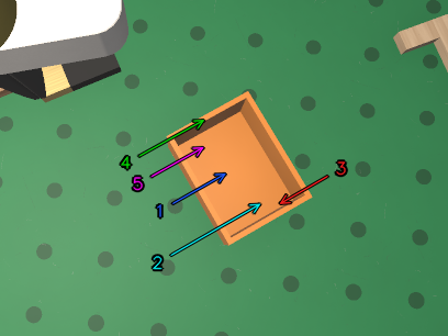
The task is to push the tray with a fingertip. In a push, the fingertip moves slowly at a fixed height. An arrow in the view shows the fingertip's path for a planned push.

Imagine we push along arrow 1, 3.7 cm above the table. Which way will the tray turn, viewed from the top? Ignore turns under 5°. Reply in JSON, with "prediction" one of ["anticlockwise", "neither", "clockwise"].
{"prediction": "neither"}
